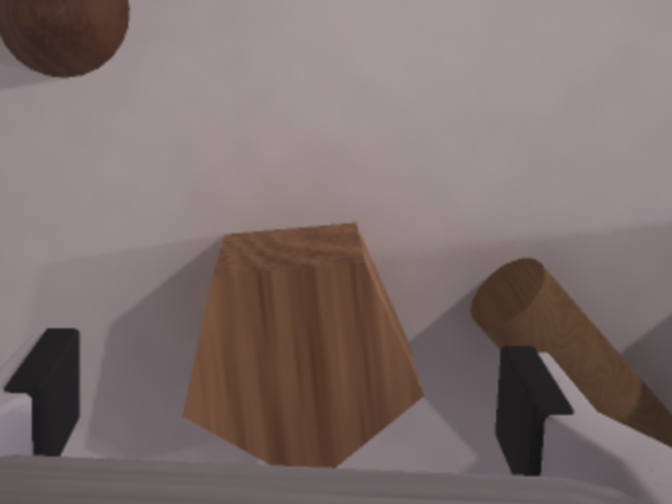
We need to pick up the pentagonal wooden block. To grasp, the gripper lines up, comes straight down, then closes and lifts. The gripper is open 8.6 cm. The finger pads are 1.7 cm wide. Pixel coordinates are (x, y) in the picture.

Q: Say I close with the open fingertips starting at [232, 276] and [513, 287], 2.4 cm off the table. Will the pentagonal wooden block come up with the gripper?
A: No
